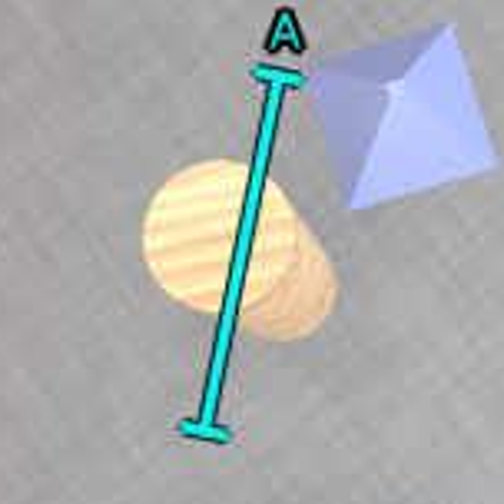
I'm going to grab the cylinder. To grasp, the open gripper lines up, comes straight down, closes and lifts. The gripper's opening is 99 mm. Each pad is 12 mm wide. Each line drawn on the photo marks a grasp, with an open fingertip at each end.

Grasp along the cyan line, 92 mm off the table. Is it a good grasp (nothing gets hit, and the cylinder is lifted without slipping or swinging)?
Yes.
